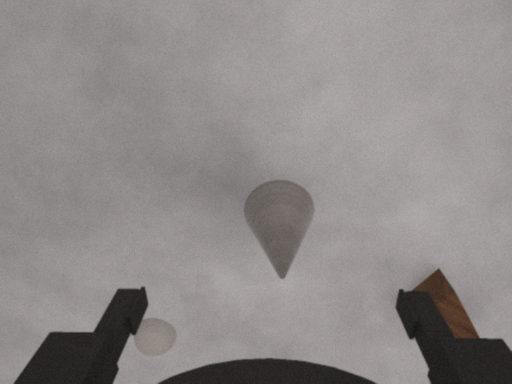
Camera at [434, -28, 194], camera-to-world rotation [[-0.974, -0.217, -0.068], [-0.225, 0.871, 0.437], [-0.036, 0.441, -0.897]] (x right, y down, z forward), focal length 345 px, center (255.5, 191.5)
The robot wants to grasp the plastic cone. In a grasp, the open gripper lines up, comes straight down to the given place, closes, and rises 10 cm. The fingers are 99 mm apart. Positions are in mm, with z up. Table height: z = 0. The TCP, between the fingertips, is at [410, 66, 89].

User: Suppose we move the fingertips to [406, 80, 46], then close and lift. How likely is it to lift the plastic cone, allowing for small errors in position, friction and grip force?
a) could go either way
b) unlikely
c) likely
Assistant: c
